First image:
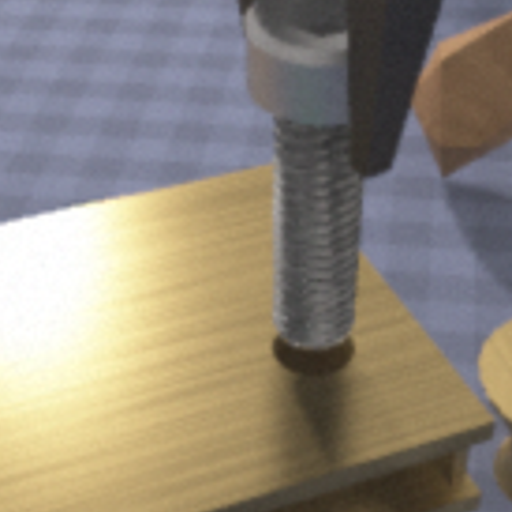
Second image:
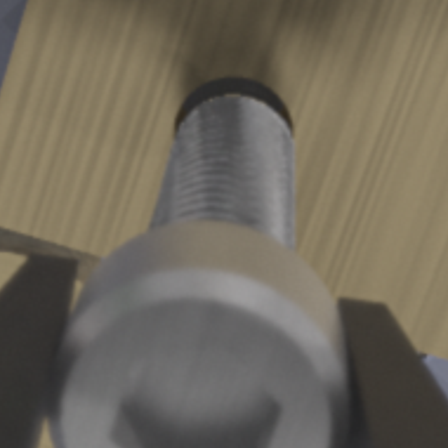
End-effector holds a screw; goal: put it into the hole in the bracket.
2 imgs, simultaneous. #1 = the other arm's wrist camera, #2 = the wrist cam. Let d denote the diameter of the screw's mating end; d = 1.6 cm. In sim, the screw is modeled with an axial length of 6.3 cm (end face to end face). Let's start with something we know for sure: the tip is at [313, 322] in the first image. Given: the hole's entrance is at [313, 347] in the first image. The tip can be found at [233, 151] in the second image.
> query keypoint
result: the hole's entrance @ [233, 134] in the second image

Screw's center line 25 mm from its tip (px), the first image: [317, 216]
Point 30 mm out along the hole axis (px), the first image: [316, 218]
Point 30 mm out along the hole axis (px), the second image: [233, 232]
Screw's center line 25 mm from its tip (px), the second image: [222, 230]
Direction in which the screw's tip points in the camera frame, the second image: [0.05, -0.17, 0.98]
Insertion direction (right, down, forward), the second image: [0.00, -0.20, 0.98]
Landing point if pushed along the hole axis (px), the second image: [233, 133]
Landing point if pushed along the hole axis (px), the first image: [312, 347]
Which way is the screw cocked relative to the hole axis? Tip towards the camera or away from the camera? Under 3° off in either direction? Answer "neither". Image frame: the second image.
neither
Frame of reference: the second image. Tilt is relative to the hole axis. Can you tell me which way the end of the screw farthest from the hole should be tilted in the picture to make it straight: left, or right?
Right
